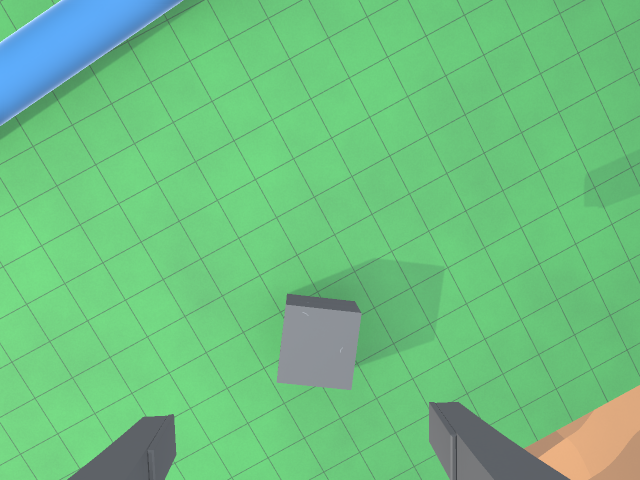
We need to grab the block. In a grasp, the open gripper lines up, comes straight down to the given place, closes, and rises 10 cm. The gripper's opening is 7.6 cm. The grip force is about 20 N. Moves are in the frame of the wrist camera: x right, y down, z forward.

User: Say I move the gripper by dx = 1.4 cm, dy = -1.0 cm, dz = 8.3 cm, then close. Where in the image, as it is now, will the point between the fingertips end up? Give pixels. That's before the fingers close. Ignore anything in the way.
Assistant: [340, 338]

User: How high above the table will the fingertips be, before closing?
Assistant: 1.0 cm

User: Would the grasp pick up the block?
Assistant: Yes.

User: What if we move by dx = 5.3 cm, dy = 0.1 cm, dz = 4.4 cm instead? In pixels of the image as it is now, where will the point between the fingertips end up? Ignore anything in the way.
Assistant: [443, 386]

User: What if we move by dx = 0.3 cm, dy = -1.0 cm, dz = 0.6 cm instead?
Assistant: [315, 386]
